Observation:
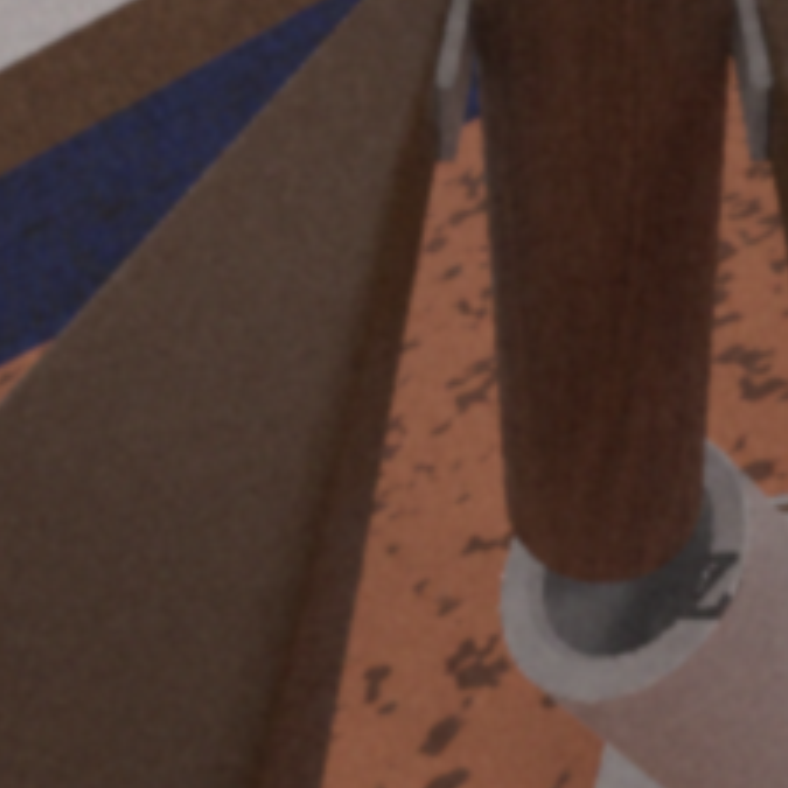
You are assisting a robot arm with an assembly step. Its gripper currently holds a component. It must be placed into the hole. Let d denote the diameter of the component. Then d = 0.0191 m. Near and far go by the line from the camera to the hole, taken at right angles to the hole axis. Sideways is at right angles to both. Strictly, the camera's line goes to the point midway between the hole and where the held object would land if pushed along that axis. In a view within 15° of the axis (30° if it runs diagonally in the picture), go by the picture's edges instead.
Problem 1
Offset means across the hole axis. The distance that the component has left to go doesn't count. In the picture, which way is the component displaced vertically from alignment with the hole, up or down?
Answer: Up

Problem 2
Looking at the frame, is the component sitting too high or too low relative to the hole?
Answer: Too high

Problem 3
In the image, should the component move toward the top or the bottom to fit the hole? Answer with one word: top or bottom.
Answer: bottom

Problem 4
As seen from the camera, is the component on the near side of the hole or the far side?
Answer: far

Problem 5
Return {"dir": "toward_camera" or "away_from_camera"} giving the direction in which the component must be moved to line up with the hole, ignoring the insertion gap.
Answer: {"dir": "toward_camera"}

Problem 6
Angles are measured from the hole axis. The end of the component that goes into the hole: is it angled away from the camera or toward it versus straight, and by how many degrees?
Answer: Away from the camera, 22°

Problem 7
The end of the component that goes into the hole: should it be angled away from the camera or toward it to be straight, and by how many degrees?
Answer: Toward the camera, 22°

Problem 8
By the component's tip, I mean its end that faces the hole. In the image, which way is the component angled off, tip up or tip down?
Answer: Tip down

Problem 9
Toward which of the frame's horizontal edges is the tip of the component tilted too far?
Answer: Toward the bottom edge

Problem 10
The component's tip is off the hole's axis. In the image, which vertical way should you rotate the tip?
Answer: Up
